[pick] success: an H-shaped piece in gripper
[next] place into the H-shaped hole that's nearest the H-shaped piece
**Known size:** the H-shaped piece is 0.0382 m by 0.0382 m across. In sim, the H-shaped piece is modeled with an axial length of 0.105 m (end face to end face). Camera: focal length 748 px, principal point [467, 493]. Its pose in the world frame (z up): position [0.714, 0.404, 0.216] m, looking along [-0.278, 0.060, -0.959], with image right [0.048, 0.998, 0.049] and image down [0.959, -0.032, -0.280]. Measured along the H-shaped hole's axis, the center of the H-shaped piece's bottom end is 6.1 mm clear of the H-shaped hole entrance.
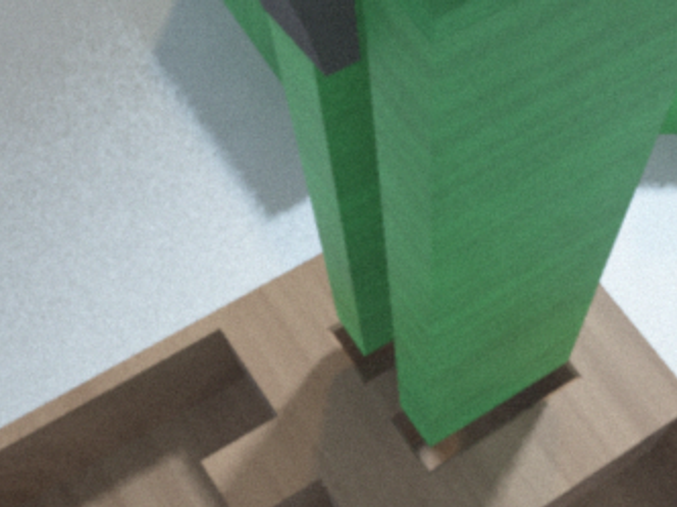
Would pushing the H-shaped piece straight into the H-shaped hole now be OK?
Yes. It's lined up and straight, so guide it straight in.

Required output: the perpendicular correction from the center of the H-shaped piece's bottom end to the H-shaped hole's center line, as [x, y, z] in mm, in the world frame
[-0.1, 0.4, 0.0]

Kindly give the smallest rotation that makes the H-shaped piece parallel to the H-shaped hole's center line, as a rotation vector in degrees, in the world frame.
[0, 0, 0]

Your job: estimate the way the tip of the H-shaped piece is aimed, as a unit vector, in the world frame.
[0.00, 0.00, -1.00]

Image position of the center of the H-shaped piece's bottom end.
[452, 341]

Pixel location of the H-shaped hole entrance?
[453, 353]

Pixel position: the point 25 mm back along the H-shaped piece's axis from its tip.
[456, 281]

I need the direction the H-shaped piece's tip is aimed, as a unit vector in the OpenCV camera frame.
[-0.05, 0.28, 0.96]

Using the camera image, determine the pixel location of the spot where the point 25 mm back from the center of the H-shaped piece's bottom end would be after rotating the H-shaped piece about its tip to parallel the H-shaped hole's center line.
[456, 281]

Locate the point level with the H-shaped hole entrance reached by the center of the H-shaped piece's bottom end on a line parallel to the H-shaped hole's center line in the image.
[452, 353]
